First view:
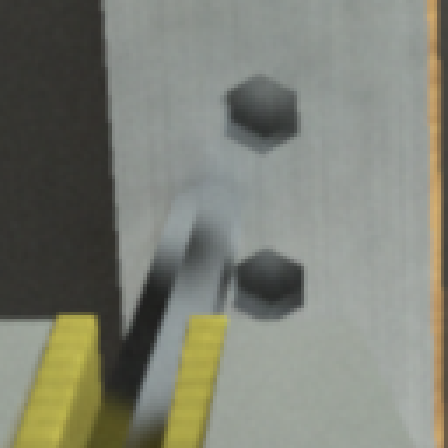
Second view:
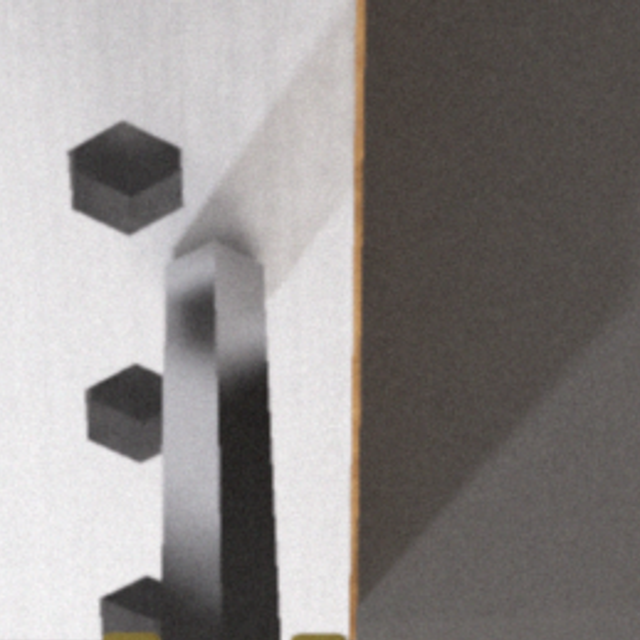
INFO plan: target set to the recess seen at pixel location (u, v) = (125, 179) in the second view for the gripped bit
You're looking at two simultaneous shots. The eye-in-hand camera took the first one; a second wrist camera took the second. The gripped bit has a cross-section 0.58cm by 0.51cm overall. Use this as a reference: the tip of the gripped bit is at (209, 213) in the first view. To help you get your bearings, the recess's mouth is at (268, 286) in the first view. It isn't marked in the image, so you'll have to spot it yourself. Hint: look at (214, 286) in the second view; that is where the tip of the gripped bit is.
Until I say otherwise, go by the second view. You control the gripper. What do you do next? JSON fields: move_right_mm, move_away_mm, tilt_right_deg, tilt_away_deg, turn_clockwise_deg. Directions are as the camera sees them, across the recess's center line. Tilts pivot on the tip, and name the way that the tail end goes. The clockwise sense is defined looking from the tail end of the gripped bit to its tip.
{"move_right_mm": -4.6, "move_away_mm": -5.9, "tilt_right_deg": -1, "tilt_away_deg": 0, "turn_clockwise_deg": -1}

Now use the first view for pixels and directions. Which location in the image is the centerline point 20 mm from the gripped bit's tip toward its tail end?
(176, 324)

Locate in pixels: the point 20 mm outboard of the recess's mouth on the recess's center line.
(248, 407)

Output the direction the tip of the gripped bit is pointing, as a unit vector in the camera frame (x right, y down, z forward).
[0.01, -0.25, 0.97]

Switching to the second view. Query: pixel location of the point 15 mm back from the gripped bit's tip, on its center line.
(217, 452)

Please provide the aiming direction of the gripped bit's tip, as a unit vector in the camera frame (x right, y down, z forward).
[-0.01, -0.63, 0.77]

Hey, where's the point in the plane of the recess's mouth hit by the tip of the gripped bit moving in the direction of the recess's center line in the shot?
(214, 285)

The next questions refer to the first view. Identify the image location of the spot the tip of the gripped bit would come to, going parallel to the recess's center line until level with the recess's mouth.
(209, 212)

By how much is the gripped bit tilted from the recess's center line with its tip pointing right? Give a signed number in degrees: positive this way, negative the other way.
1
